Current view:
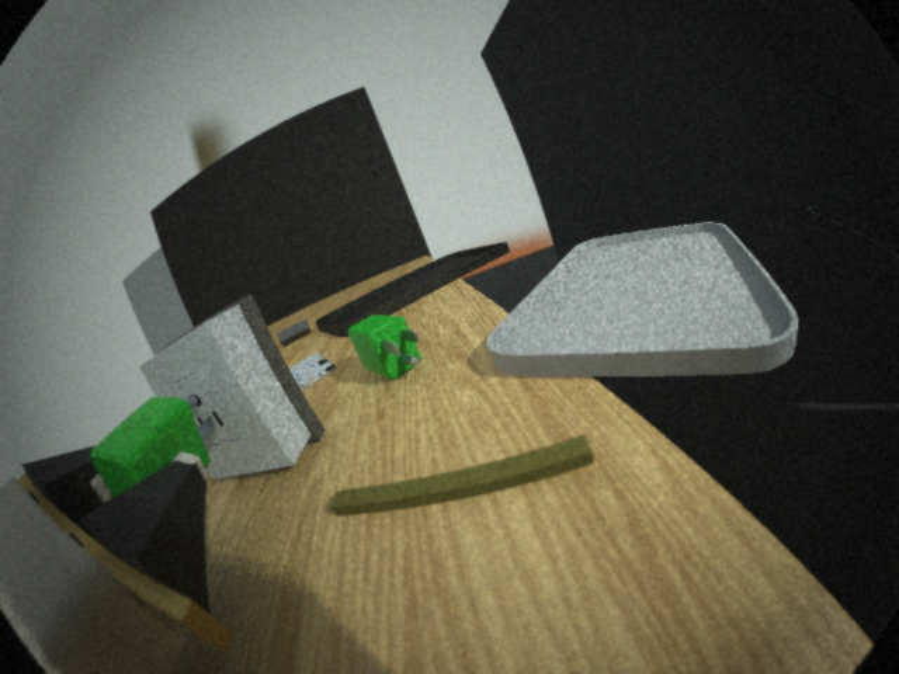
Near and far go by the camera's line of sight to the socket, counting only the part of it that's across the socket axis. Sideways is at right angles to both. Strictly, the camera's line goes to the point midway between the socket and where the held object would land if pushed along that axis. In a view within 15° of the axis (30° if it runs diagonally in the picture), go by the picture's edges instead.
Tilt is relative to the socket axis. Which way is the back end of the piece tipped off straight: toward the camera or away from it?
The back end is tipped toward the camera.
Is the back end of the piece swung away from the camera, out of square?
No
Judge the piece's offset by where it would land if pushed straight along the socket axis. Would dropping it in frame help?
Yes
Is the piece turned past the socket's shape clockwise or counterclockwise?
clockwise
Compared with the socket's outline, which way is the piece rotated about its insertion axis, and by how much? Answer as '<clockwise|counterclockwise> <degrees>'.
clockwise 20
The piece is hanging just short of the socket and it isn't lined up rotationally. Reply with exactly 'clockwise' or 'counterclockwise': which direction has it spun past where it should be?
clockwise
